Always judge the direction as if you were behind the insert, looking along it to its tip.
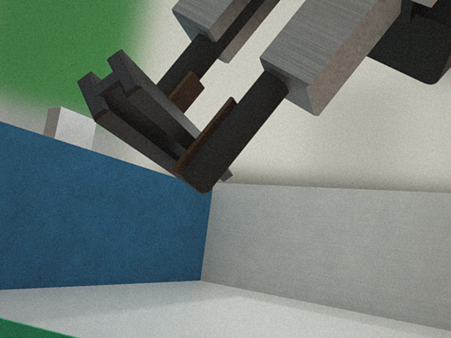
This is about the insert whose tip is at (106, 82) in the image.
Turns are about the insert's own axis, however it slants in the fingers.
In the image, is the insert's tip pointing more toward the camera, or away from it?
Toward

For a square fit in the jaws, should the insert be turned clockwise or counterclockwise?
Clockwise
